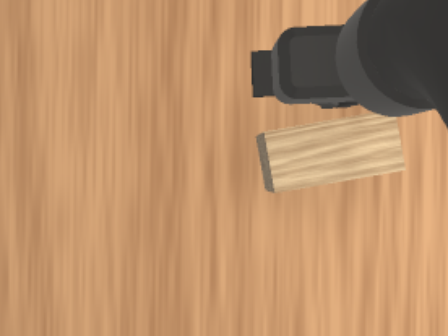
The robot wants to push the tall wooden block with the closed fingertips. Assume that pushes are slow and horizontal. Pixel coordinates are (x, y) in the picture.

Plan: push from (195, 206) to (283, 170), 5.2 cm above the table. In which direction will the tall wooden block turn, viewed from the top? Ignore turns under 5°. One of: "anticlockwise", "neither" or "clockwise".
neither
